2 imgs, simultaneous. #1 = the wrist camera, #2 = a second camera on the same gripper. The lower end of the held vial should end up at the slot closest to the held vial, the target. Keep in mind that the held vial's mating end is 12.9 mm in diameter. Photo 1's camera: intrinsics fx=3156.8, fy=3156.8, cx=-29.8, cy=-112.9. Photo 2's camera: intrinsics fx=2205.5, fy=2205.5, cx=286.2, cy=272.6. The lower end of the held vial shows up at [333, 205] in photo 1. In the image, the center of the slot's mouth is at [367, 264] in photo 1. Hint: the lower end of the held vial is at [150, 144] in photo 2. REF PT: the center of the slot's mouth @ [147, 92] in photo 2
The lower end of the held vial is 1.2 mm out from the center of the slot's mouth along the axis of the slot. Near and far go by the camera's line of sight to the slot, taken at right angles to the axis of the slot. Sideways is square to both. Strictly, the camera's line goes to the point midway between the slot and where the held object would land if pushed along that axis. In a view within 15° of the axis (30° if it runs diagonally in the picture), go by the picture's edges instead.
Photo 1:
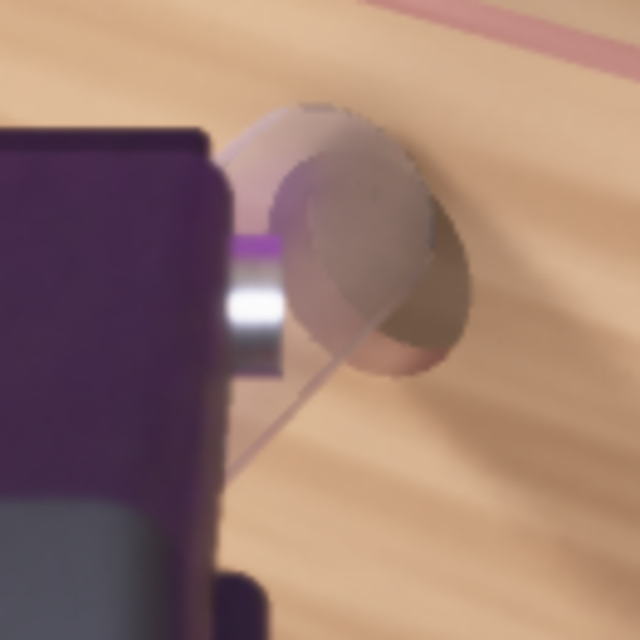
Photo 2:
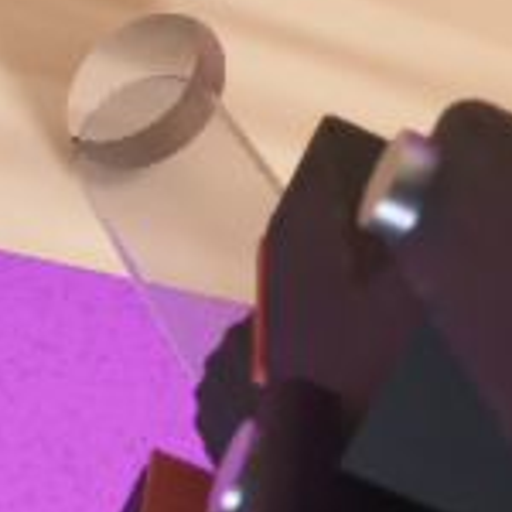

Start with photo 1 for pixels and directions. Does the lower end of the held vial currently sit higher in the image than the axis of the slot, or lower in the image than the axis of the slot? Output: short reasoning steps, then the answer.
Tip at [333, 205], slot at [367, 264]
Gap along the axis ≈ 1.2 mm
Pushed straight in, it lands at [345, 198]
Its miss has a component of 67.0 px up in the image
Scale that way ≈ 17.78 px/mm
Offset = 67.0 / 17.78 = 3.8 mm
Final answer: higher
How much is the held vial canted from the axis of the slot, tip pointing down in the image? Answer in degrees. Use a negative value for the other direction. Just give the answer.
-7
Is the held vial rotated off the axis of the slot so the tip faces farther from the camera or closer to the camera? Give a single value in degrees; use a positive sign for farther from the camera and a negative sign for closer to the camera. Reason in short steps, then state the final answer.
If it were straight, the held vial would be seen about 40° from end-on
It's seen about 32° from end-on
Its rear end leans 40 - 32 = 8° closer to the camera, so its tip points farther from the camera
Final answer: 8
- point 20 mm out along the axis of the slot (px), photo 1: [158, 393]
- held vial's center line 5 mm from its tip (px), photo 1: [298, 238]
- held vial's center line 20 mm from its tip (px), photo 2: [237, 277]
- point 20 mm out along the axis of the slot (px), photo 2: [278, 231]
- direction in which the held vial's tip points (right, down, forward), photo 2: [-0.36, -0.51, 0.78]
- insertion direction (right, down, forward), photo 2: [-0.50, -0.54, 0.67]
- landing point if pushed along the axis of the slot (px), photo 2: [142, 136]
